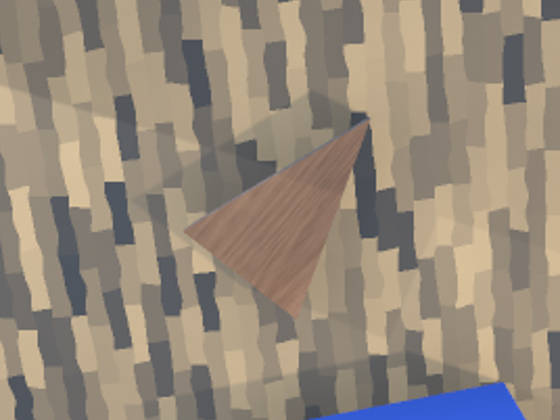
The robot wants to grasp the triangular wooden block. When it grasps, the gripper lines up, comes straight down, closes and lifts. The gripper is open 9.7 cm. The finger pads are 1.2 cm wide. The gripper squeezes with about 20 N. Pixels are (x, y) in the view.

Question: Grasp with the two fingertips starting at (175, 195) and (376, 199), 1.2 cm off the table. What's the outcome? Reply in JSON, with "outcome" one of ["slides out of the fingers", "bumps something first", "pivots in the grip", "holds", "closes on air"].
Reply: {"outcome": "holds"}
